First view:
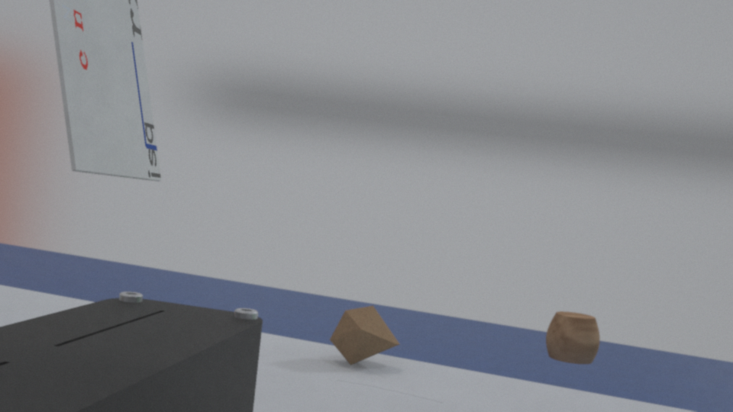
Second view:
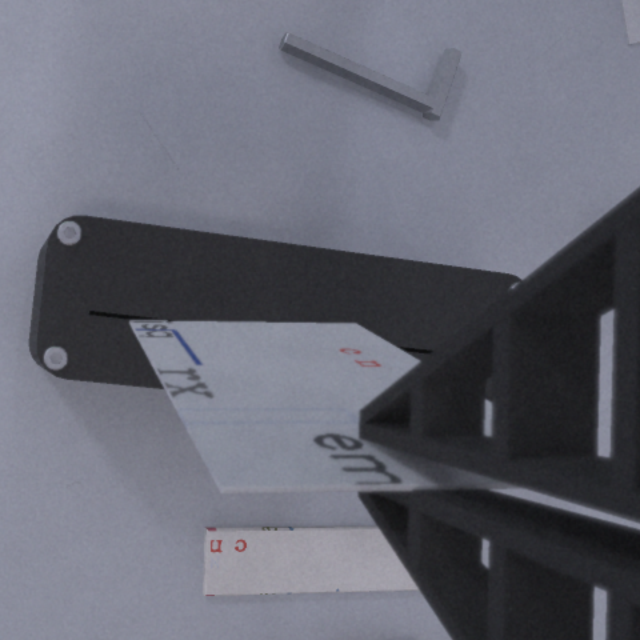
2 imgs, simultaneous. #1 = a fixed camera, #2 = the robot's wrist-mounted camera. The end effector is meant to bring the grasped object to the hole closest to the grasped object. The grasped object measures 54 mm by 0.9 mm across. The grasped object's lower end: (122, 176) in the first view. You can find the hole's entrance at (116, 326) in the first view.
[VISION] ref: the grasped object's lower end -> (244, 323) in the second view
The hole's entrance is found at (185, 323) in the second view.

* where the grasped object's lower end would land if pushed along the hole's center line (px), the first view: (107, 329)
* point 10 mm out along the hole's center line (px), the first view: (120, 284)
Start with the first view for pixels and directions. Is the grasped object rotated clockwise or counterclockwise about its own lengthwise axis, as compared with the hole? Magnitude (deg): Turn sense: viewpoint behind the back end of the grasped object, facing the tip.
6 deg counterclockwise
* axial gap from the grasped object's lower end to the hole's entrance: 35.6 mm
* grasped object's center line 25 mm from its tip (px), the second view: (278, 353)
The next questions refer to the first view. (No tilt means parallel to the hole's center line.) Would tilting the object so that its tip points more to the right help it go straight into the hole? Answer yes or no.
no
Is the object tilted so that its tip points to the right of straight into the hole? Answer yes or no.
yes
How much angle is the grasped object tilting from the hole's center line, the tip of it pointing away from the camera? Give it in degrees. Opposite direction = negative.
-7
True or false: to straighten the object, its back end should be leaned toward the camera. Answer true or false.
true
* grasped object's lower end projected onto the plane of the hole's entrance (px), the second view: (203, 325)
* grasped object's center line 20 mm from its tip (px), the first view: (111, 90)
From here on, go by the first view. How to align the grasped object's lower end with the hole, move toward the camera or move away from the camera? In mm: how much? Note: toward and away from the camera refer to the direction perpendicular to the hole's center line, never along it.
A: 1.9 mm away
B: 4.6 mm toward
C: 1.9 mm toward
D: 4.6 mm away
D
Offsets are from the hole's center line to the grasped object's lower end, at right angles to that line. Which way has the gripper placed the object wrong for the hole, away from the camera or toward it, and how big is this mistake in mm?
Toward the camera, 4.6 mm.
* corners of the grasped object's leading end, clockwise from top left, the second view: (136, 320), (350, 323), (349, 326), (135, 324)
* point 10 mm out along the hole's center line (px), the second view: (195, 323)
